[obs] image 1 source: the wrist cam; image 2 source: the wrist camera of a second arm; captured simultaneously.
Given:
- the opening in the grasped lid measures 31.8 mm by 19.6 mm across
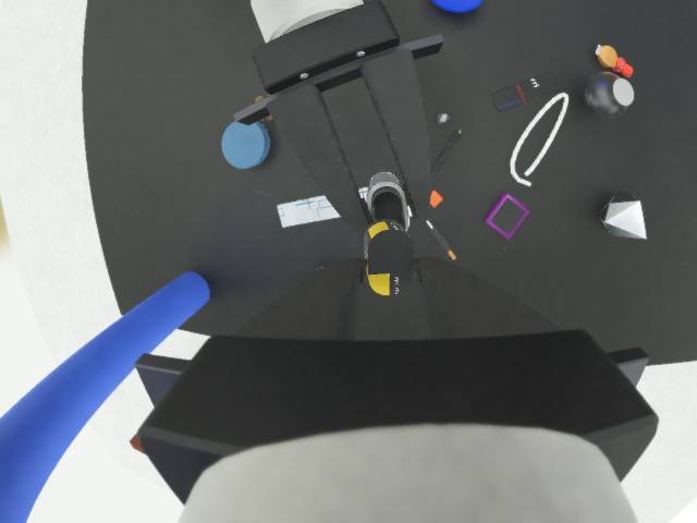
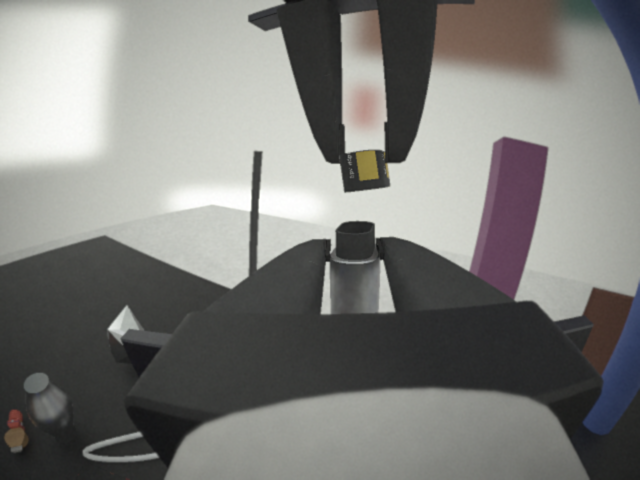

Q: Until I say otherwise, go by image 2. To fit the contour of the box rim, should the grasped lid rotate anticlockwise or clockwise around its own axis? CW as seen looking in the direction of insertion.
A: Anticlockwise

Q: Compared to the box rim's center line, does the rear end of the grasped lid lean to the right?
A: No

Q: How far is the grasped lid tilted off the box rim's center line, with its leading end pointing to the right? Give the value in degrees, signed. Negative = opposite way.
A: 7

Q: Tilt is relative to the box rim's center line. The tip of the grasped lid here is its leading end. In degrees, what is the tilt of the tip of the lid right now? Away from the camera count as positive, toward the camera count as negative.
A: -5°

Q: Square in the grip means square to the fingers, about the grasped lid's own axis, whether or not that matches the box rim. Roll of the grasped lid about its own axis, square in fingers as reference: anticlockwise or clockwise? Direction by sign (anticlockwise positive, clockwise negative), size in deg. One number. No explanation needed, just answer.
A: 0

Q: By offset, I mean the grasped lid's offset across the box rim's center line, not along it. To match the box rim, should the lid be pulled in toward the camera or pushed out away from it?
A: Pulled in

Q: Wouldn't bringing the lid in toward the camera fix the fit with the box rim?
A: Yes

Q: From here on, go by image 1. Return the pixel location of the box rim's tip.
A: [388, 214]

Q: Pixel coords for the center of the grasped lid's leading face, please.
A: [384, 249]

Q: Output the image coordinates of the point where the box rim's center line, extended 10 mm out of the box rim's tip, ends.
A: [389, 218]

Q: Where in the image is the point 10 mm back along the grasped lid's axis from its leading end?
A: [387, 256]

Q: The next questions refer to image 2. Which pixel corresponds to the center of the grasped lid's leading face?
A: [368, 189]

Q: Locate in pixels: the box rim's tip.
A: [356, 226]

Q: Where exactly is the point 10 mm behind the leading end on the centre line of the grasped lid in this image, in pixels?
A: [365, 171]

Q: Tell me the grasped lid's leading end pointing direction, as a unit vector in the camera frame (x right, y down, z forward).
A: [0.14, 0.98, 0.16]

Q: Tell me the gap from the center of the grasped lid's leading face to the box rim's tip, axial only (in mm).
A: 17

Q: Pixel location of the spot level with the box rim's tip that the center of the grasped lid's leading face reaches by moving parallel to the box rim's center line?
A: [368, 221]

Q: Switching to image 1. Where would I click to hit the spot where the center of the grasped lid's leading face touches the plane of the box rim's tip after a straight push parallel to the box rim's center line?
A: [384, 240]
